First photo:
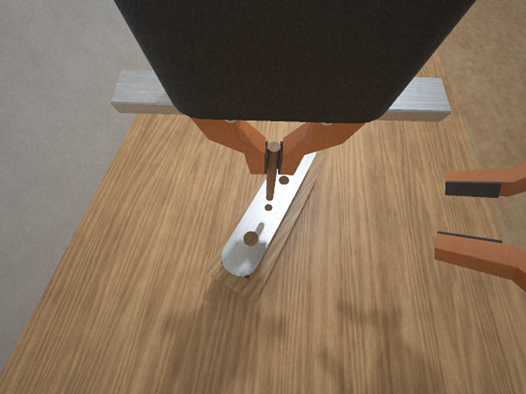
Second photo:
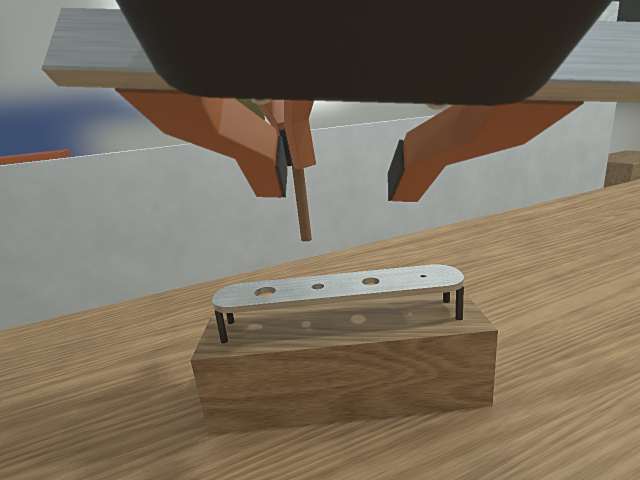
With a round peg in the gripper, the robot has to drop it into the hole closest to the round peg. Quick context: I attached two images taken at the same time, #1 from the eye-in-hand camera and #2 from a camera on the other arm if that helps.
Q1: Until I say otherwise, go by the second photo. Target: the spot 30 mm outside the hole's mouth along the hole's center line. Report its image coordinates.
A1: (313, 246)
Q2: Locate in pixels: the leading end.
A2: (306, 239)
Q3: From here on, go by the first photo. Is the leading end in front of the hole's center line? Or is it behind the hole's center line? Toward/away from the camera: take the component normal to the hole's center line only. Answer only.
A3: in front
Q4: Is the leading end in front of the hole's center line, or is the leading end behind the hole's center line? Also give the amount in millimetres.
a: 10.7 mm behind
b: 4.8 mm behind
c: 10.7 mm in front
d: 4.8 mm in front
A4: d
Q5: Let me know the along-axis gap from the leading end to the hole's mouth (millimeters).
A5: 35.9 mm
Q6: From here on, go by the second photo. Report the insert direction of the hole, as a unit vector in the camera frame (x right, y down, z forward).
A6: [0.09, 0.94, 0.32]
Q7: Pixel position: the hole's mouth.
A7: (317, 286)
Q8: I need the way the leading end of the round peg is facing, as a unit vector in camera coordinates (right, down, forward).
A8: [0.10, 0.94, 0.34]
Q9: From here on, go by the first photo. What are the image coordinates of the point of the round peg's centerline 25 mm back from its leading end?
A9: (270, 184)
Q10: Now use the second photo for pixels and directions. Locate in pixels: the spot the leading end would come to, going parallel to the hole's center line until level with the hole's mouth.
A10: (311, 288)
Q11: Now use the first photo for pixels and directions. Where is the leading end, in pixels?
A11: (269, 197)
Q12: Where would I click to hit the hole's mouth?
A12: (268, 207)
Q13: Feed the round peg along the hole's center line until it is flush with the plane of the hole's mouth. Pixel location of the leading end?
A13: (268, 211)
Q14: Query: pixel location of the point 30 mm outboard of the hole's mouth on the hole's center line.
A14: (269, 195)
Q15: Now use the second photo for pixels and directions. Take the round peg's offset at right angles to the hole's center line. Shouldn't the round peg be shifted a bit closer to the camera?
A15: No
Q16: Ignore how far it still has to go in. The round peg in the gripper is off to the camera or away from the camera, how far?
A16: To the camera, 2.2 mm.
